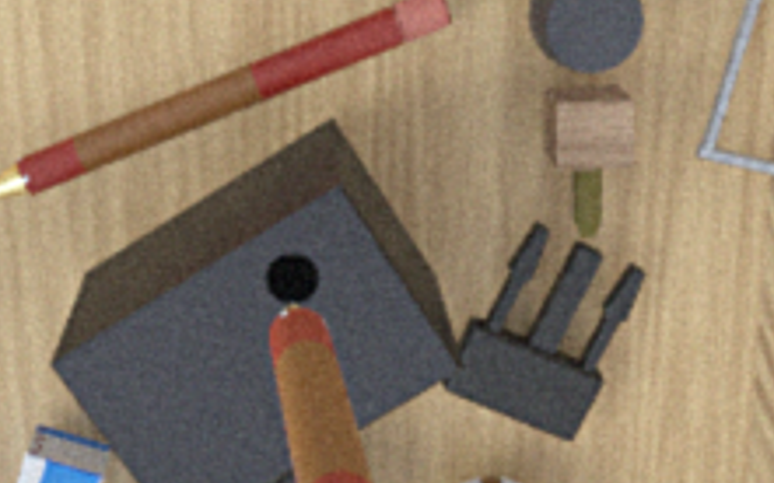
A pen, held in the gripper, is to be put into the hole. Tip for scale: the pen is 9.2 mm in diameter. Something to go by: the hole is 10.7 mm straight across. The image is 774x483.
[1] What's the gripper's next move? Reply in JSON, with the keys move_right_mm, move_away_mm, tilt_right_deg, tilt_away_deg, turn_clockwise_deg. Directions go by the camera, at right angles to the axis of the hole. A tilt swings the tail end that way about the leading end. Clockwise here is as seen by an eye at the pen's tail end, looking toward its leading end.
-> {"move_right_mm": 0.3, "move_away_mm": 11.7, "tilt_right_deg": -4, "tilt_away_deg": 0, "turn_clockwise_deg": 0}
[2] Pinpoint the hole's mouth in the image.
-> (292,278)
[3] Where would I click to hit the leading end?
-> (291,305)
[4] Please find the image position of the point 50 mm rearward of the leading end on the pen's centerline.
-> (322,432)
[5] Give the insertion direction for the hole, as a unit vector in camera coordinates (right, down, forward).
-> [-0.01, -0.28, 0.96]
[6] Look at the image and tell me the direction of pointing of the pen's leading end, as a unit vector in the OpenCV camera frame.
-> [-0.08, -0.28, 0.96]
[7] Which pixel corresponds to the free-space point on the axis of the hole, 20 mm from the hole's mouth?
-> (293,313)
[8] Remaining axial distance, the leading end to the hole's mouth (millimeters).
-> 48.5 mm
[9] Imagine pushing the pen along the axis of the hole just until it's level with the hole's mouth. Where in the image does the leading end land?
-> (290,221)
